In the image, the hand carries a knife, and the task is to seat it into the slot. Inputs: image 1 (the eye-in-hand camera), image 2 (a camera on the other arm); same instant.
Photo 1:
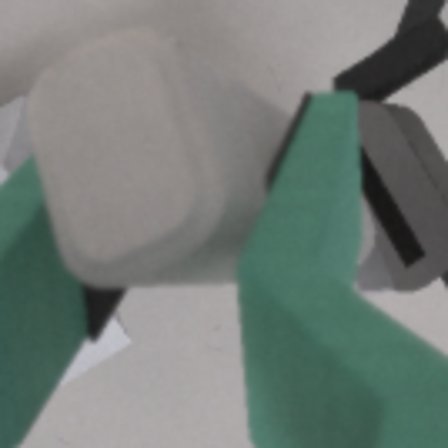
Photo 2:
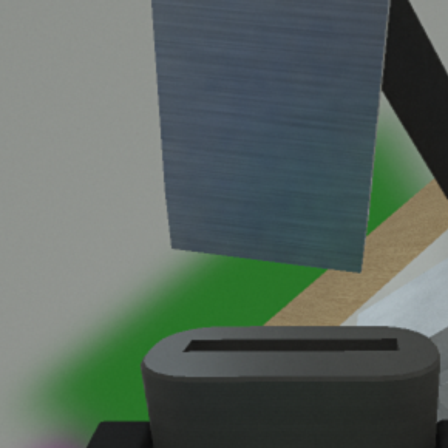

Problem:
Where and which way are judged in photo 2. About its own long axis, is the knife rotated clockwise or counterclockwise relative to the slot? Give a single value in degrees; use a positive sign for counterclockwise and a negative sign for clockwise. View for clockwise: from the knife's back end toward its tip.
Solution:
-8
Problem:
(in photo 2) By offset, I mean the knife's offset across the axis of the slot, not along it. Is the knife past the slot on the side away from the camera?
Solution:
Yes
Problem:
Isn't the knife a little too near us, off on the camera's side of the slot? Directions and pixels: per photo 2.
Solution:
No
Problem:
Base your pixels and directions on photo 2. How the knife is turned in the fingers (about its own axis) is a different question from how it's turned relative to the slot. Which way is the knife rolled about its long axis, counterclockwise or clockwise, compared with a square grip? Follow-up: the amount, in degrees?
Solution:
counterclockwise, 26 degrees
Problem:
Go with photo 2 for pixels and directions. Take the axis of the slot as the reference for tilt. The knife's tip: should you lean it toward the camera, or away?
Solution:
toward
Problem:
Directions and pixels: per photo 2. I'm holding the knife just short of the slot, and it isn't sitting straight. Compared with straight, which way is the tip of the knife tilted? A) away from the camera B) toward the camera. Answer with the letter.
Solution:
A
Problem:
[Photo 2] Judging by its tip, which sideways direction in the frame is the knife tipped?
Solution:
Left
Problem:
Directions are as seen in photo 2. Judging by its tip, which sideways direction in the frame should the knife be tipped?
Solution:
Right
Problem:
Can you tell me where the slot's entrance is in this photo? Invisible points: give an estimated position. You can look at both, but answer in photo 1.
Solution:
(379, 198)
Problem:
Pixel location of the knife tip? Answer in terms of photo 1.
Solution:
(367, 224)
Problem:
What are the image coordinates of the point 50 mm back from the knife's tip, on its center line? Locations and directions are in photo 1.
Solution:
(316, 208)
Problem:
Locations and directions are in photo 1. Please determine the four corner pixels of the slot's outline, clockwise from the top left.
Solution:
(333, 143), (353, 130), (426, 254), (406, 269)
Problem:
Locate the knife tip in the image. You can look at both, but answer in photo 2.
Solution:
(265, 259)
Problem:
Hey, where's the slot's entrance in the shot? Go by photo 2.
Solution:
(292, 345)
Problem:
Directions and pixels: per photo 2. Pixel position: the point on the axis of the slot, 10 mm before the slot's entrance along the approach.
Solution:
(289, 277)
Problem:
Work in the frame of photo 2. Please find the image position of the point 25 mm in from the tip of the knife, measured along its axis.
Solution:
(268, 57)
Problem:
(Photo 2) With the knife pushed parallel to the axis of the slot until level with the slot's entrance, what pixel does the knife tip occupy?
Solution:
(271, 339)
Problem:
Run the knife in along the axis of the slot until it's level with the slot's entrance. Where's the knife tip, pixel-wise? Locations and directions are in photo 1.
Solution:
(378, 219)
